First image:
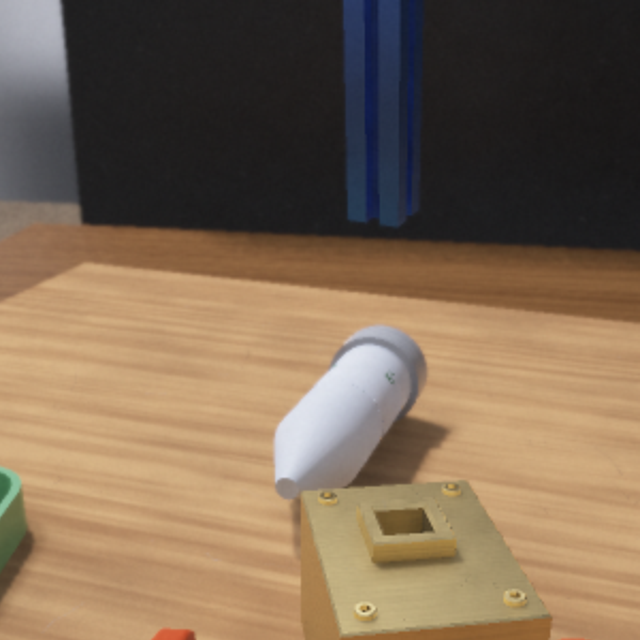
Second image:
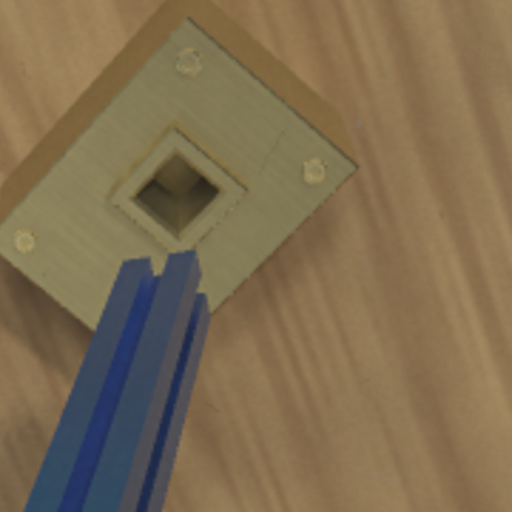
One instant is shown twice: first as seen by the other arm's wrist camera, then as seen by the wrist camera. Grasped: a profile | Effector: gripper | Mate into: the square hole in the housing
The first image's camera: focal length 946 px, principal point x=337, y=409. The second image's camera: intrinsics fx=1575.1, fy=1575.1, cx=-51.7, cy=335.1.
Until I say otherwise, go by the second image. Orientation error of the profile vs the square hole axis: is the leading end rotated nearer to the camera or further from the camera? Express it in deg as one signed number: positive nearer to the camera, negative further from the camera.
+3
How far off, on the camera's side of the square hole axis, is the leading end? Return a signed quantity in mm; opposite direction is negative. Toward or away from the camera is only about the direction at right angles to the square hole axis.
+7.1
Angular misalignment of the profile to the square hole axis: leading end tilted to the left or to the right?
right
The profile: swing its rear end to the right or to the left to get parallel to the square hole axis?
right
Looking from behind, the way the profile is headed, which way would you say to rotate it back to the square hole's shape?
Counterclockwise.
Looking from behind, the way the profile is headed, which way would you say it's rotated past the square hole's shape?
Clockwise.
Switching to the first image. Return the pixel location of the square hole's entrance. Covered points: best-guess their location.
x=405, y=518
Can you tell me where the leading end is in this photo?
x=383, y=214
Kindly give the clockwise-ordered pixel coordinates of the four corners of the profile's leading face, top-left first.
x=347, y=219, x=370, y=202, x=419, y=209, x=398, y=227
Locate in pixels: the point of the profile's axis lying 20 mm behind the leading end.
x=383, y=104
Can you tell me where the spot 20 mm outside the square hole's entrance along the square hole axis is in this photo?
x=409, y=432
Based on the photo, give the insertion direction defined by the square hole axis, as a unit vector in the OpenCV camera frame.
[-0.02, 0.91, 0.41]
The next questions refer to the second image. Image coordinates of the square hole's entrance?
x=177, y=195
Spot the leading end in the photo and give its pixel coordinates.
x=167, y=288
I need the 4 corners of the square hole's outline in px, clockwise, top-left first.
x=175, y=154, x=221, y=192, x=179, y=235, x=134, y=197
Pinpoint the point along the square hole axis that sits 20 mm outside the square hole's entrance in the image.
x=178, y=233
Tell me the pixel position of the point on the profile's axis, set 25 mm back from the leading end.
x=140, y=372
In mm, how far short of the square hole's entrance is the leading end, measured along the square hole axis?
63.0 mm
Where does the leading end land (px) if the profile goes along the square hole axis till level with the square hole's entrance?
x=167, y=155
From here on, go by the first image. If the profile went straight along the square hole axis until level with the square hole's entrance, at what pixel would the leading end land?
x=373, y=510
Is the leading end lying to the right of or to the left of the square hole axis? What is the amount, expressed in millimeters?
left, 6.8 mm
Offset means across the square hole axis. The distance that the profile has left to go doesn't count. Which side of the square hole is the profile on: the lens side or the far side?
the far side
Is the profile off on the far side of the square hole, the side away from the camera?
Yes
